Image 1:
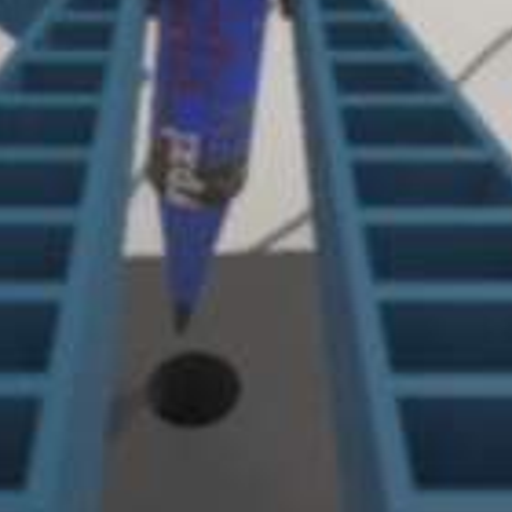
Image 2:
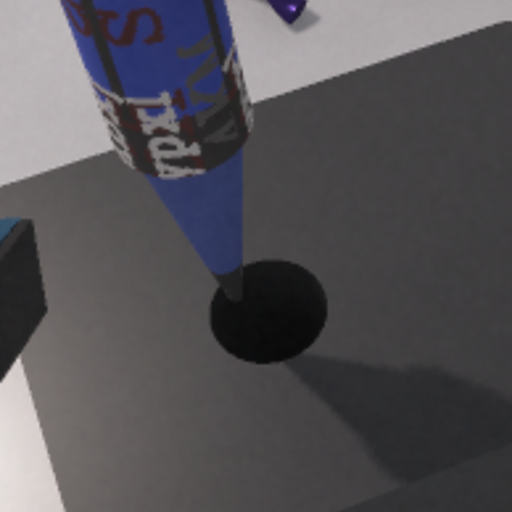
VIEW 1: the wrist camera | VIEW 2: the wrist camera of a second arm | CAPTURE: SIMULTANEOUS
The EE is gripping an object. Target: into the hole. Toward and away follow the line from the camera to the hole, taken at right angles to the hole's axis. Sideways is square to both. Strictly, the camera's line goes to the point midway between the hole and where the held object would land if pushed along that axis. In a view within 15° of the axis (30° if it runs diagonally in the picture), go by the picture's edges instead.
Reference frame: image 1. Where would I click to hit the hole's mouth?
(193, 388)

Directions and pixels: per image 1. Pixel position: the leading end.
(180, 330)

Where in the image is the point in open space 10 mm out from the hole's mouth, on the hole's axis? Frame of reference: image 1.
(190, 346)

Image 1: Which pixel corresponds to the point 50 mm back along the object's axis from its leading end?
(205, 89)

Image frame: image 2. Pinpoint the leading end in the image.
(235, 297)

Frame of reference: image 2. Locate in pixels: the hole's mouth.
(268, 310)

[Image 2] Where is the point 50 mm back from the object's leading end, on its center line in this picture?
(151, 22)

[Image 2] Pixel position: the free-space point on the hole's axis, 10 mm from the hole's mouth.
(258, 276)

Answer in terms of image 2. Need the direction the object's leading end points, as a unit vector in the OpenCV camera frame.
[0.02, 0.57, 0.82]

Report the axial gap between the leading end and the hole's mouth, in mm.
9.8 mm

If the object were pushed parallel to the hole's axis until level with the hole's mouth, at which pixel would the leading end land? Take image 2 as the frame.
(246, 330)

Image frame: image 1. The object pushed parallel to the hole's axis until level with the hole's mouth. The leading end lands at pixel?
(183, 371)

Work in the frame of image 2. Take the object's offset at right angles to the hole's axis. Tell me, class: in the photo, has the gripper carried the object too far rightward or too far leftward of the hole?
It has carried it too far leftward.

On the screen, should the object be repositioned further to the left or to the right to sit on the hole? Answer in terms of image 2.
It should be repositioned further to the right.

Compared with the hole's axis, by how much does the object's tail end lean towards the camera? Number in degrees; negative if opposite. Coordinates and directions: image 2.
-7.2

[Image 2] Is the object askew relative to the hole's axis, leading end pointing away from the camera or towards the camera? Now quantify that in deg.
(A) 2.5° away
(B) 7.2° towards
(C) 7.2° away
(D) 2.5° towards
B

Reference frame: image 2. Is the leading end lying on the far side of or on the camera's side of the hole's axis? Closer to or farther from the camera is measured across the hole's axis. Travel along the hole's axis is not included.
Camera's side

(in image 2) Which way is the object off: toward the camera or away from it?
Toward the camera, 1.9 mm.

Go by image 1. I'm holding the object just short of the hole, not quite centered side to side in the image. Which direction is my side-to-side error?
Leftward.
